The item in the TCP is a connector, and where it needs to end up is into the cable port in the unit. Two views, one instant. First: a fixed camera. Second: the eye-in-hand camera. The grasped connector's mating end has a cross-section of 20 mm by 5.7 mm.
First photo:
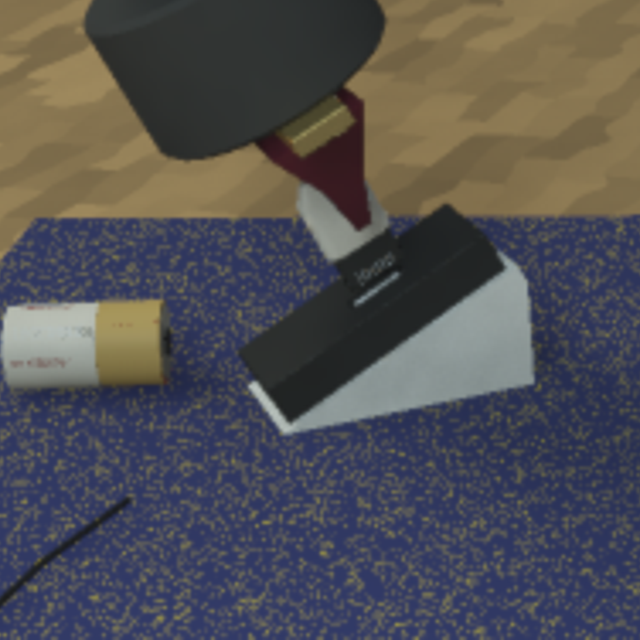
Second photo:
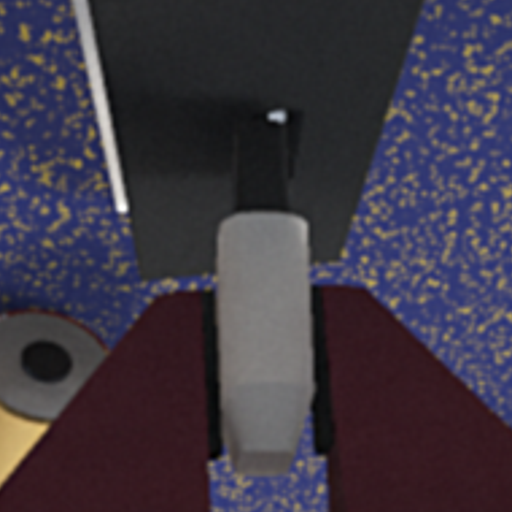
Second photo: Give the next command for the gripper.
Swing the connector's tail end 5.2° to the right and 2.8° away from the viewer, pivoting on its tip. Shift the connector 2.2 mm to the right and 3.0 mm away from the viewer. Then push it straight in.

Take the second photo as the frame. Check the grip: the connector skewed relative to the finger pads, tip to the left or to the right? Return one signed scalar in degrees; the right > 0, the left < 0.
2.1

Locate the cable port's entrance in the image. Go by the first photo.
(375, 286)

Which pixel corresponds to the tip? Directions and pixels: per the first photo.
(376, 272)

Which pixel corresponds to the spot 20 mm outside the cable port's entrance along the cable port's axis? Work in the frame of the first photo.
(344, 235)

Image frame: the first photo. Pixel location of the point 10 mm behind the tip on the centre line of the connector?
(360, 244)

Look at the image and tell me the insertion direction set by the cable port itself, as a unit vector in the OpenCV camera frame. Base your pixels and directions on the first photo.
[0.50, 0.83, 0.26]

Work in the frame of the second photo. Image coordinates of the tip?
(257, 160)

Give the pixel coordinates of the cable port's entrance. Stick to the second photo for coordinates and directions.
(274, 149)

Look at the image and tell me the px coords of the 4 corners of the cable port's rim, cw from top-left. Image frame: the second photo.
(253, 113), (305, 108), (292, 180), (247, 184)

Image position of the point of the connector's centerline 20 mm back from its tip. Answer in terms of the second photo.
(260, 320)

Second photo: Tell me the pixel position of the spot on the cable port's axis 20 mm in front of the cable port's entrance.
(295, 305)

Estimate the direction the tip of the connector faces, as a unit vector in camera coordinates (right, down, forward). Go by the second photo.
[-0.01, -0.94, 0.33]

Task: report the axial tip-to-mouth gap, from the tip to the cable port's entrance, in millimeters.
2.5

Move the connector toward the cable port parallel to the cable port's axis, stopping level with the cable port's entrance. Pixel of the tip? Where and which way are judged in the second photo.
(254, 141)

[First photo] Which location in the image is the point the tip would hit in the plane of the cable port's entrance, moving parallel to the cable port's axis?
(380, 278)

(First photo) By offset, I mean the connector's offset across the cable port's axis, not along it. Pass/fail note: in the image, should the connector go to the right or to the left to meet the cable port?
To the left
